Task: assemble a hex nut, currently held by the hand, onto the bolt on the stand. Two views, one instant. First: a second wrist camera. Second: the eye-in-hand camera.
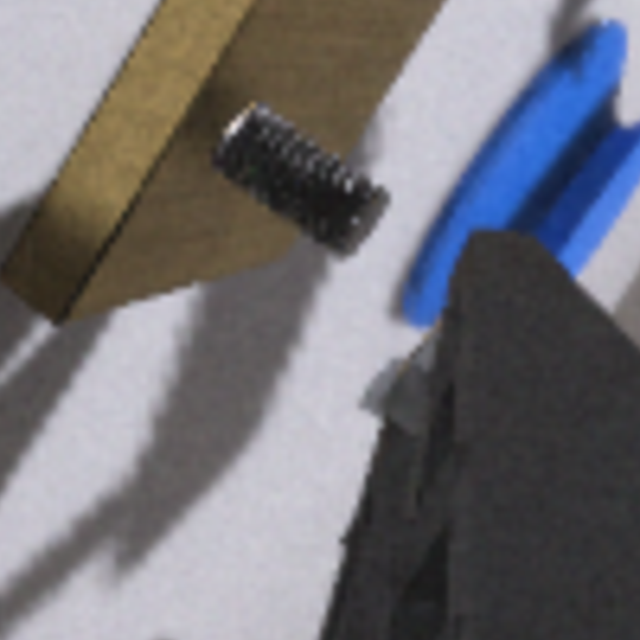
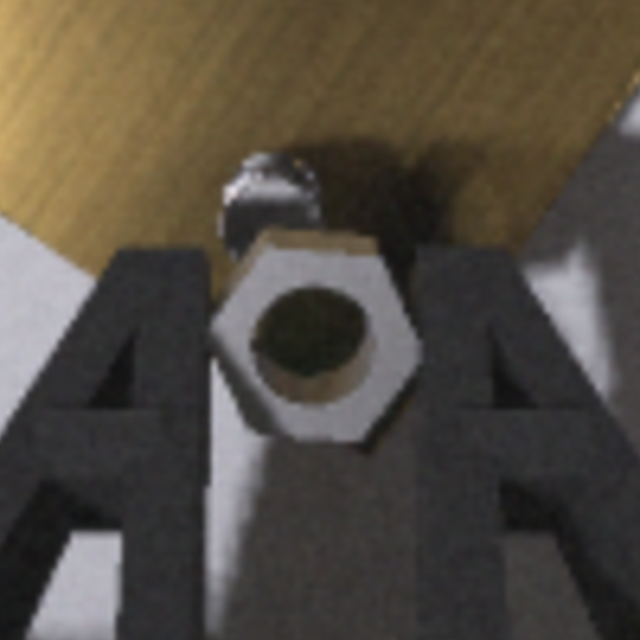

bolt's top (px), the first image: x=366, y=227
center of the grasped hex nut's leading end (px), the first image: x=429, y=344
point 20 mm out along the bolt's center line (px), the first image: x=610, y=398
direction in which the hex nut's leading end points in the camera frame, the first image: [-0.77, -0.57, 0.29]
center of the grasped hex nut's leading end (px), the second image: x=309, y=319
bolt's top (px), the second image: x=272, y=228
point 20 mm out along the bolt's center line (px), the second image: x=266, y=307
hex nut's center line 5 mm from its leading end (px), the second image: x=313, y=345
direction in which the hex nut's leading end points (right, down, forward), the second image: [-0.04, -0.14, 0.99]
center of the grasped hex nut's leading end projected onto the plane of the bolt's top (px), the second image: x=308, y=287
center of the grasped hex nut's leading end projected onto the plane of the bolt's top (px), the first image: x=330, y=273

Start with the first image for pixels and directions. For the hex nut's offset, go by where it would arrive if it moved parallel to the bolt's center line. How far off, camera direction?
1 mm too close to the camera.
